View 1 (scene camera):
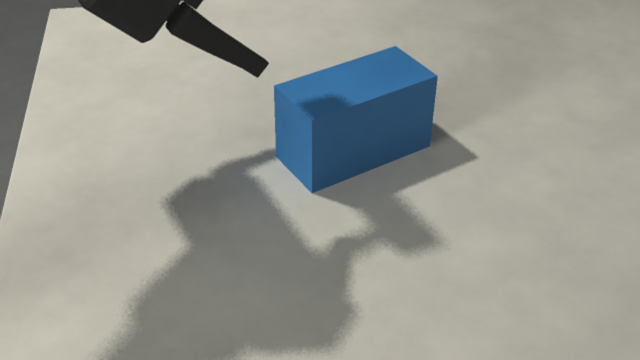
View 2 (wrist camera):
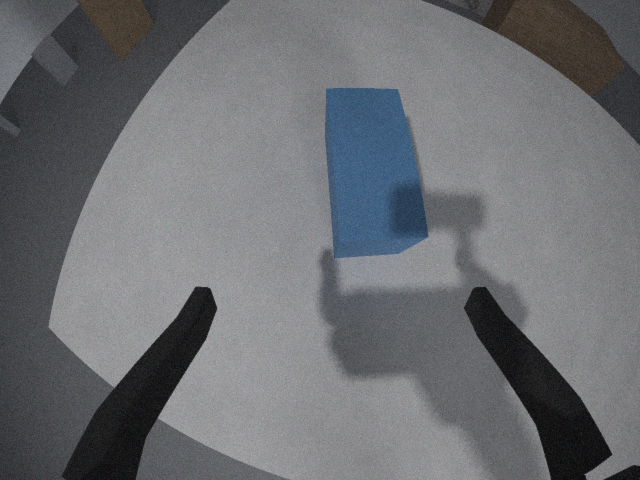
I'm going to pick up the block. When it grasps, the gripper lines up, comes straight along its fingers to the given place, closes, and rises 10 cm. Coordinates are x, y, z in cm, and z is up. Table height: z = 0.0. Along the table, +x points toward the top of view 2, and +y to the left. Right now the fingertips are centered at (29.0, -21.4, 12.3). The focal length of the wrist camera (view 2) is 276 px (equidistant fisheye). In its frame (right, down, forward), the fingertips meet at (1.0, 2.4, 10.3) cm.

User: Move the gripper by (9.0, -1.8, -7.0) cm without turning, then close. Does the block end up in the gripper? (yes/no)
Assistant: yes

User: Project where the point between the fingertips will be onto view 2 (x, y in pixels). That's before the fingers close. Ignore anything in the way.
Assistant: (359, 168)

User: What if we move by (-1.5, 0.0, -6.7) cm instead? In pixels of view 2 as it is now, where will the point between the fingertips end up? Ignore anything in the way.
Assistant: (336, 324)

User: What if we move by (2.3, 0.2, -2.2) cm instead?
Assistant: (336, 253)

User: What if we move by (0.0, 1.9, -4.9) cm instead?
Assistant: (303, 300)

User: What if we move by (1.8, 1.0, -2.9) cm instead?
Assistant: (320, 264)

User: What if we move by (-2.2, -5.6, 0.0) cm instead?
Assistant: (475, 347)

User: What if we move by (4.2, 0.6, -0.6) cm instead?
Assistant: (330, 203)

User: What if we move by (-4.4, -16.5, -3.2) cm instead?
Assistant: (571, 345)

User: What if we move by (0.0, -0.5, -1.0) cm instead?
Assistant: (355, 302)
